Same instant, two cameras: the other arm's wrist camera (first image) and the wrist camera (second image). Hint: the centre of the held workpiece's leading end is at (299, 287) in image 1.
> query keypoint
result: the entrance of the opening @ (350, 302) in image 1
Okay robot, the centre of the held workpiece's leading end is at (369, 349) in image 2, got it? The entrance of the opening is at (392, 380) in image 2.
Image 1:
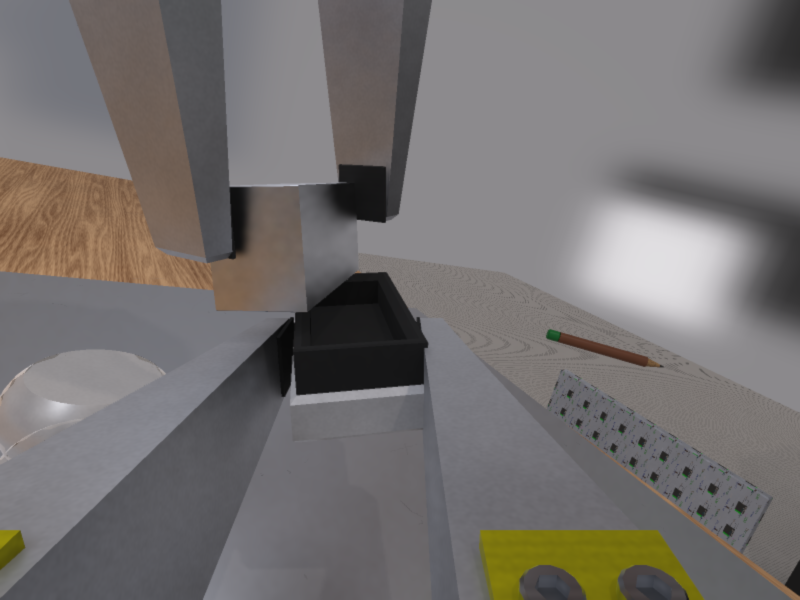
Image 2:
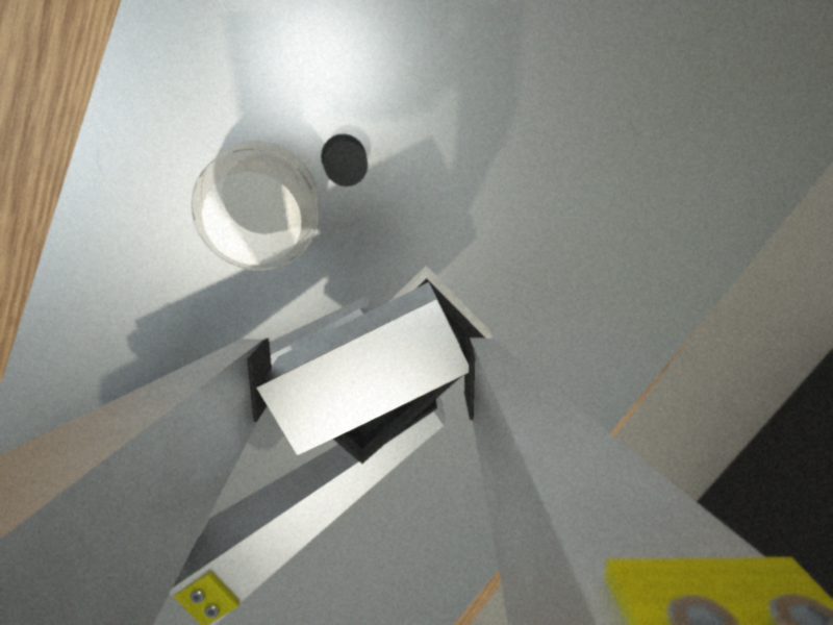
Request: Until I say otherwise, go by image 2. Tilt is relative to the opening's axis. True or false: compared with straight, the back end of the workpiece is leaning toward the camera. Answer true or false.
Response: true

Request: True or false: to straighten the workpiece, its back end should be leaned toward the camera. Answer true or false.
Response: false

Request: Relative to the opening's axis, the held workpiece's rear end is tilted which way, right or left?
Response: Right

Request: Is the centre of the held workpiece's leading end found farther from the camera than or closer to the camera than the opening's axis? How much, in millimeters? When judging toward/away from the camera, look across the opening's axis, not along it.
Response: 10.9 mm closer

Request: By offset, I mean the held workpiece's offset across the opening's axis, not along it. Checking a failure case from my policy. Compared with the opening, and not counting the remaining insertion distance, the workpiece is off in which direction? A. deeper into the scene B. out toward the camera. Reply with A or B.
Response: B

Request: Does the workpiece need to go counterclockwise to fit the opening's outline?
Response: Yes

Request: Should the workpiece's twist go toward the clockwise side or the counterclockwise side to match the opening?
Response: counterclockwise

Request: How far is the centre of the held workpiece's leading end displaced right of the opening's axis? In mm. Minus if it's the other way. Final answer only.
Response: -9.5

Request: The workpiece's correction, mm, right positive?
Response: 9.5 mm

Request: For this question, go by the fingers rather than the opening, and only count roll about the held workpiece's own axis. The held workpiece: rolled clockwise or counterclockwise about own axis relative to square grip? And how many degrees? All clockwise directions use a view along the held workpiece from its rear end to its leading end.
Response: 26 degrees counterclockwise

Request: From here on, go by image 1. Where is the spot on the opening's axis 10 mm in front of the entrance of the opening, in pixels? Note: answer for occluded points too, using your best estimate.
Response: (349, 268)

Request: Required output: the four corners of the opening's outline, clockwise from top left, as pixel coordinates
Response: (308, 278), (377, 274), (409, 335), (310, 342)

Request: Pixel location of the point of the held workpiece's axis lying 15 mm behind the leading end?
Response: (295, 233)

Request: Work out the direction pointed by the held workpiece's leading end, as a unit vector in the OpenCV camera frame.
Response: [0.02, 0.97, 0.25]

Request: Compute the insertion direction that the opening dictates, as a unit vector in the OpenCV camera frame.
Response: [-0.01, 0.94, 0.33]

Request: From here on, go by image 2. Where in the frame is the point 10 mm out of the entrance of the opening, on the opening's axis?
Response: (391, 392)

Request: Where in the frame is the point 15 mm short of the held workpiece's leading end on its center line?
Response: (367, 363)

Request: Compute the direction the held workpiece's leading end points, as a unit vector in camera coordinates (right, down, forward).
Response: [-0.06, -0.22, 0.97]

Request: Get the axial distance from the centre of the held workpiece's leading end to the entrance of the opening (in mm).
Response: 4.2

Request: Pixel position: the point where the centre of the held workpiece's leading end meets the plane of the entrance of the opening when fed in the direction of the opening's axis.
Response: (370, 345)

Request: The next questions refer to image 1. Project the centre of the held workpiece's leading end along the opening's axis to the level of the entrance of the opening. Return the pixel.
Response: (300, 300)
